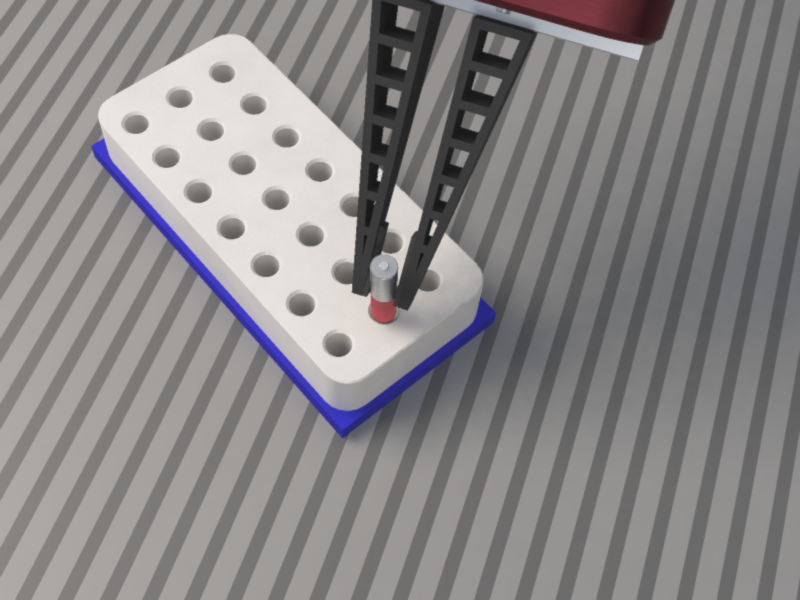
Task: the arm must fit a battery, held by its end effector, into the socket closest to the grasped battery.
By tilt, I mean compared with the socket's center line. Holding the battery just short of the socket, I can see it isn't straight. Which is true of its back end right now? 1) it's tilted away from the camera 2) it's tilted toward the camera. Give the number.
2
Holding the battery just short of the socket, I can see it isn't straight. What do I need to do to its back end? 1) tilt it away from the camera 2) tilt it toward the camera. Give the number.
1
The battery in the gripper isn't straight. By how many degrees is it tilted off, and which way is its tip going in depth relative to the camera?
7°, tip away from the camera
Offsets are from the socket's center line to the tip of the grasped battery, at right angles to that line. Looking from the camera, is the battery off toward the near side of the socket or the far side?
Near side
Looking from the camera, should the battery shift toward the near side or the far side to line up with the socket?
Far side
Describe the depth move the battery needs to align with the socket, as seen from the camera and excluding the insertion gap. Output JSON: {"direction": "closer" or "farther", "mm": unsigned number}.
{"direction": "farther", "mm": 1}
